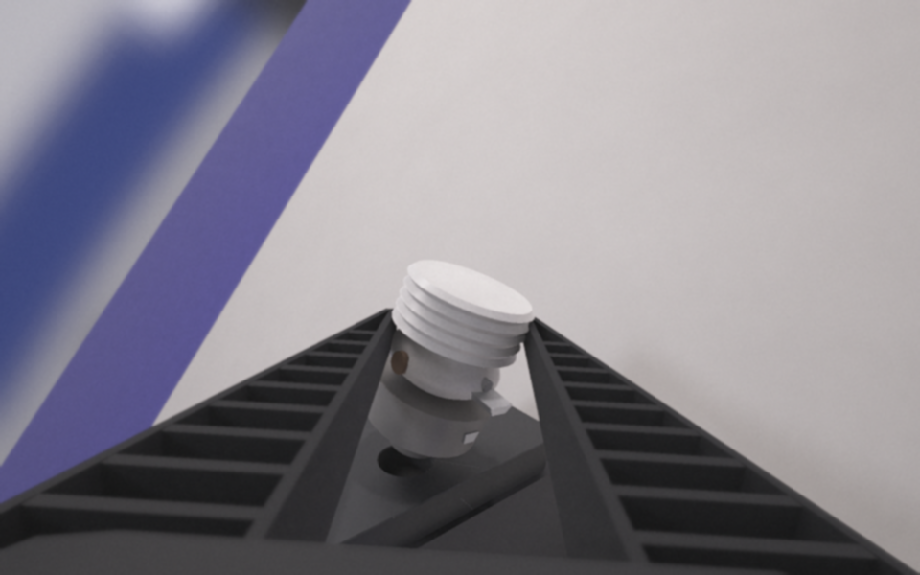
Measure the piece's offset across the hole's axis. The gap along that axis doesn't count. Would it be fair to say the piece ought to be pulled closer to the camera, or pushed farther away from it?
pulled
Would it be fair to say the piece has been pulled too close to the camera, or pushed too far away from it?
pushed
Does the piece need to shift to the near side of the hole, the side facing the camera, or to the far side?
near
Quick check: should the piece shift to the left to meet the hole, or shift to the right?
It should shift to the left.
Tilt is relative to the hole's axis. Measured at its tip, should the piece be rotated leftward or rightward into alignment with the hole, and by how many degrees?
Rightward, 16°
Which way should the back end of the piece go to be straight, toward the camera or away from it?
Away from the camera, by 2°.
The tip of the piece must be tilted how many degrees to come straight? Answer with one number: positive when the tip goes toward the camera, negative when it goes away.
+2°
